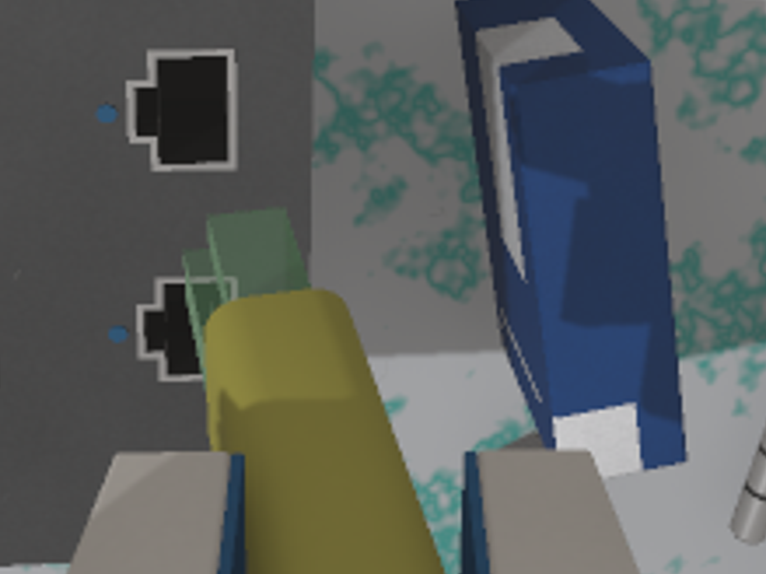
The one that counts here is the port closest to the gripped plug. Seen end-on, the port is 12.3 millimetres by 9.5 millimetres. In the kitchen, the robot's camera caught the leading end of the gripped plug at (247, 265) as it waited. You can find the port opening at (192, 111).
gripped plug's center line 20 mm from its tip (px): (288, 413)
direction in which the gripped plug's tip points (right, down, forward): [-0.25, -0.47, 0.85]
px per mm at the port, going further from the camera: 8.7
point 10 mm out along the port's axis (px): (192, 158)
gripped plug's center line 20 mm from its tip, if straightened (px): (256, 409)
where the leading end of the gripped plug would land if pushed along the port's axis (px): (238, 125)
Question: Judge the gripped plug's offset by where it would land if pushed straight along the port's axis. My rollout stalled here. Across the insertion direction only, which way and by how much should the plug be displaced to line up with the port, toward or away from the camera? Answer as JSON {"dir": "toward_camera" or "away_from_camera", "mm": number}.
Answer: {"dir": "toward_camera", "mm": 2}
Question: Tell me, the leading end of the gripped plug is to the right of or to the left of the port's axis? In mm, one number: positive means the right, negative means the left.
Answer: 5
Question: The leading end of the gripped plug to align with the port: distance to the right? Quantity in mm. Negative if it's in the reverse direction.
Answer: -5
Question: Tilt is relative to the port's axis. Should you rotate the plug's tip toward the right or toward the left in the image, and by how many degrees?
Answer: Toward the right, 7°
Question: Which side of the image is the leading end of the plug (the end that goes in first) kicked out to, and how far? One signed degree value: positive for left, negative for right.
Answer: 7°
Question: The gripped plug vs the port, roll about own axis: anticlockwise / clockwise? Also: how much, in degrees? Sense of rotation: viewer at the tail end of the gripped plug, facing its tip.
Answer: 1° anticlockwise
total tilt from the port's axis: 7°
